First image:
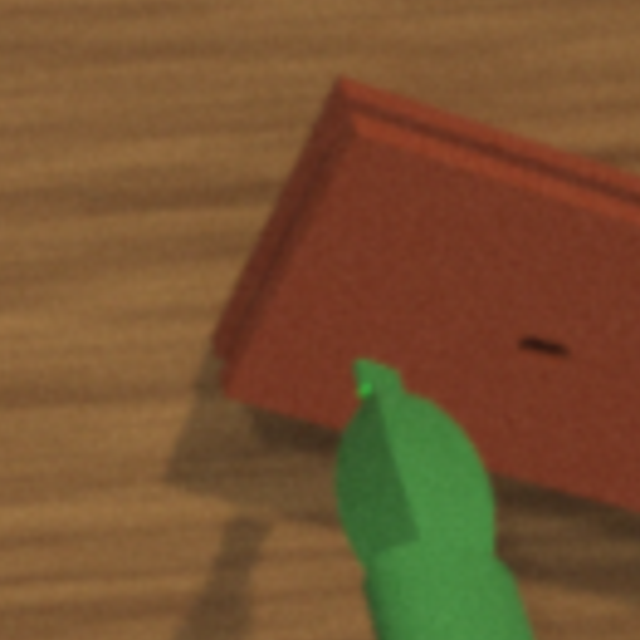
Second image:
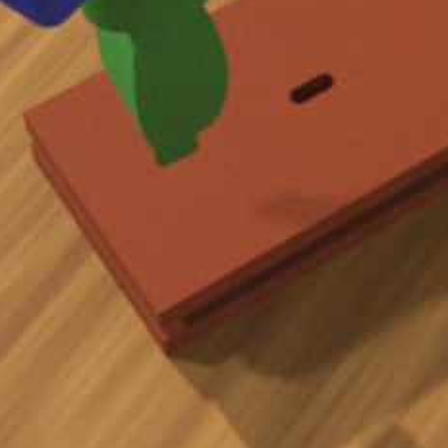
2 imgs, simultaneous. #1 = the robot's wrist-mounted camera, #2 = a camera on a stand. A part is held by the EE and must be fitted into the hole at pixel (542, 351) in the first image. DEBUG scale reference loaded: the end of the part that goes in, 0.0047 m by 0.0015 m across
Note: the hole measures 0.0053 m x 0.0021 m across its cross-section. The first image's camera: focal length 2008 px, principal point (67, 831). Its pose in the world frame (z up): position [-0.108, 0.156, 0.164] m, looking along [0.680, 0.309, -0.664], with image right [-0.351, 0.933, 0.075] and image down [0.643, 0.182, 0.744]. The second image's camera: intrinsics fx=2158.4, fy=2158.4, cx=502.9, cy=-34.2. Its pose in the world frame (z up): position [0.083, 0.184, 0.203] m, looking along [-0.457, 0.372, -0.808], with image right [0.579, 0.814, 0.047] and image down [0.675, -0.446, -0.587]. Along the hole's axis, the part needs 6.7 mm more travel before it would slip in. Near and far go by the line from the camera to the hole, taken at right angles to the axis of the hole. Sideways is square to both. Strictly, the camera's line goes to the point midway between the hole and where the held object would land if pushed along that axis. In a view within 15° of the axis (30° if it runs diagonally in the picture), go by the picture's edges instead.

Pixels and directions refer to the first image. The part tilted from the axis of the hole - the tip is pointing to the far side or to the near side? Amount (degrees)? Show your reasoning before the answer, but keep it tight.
Tip at (374, 370)
30 mm back along its center line: (441, 595)
If it were straight, that would be at (441, 595)
The difference has a component of 0.0 px to the far side
At about 9.15 px/mm, that's 0.0 / 9.15 = 0.0 mm
Its rear end leans asin(0.0 / 30) = 0° that way
Final answer: 0°
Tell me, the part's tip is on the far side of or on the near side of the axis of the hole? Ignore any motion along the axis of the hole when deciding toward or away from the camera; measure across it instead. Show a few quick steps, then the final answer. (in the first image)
The first image: tip at (374, 370), hole at (542, 351)
The second image: tip at (177, 154), hole at (312, 88)
Let g be the gap along the axis, d the offset away from the first image's camera, and s the offset to the right in the first image
s ≈ -14.6 mm
In the first image it looks -4.4 mm out along the axis: 0.63 g + 0.78 d + 0.05 s = -4.4
In the second image it looks -13.7 mm across the axis (right is positive): 0.96 d + 0.27 s = -13.7
Solving: g = 6.8 mm, d = -10.2 mm
Final answer: Near side
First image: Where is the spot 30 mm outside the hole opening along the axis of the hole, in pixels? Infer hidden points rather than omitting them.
(626, 563)
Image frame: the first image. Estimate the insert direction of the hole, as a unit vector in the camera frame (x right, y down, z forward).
[-0.07, -0.74, 0.66]
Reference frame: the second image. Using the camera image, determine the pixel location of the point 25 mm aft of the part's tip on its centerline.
(156, 11)
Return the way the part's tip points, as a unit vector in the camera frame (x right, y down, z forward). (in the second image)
[-0.05, 0.59, 0.81]
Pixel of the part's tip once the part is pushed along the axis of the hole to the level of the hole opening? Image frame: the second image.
(181, 188)
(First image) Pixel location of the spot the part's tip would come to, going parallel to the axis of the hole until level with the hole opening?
(362, 326)
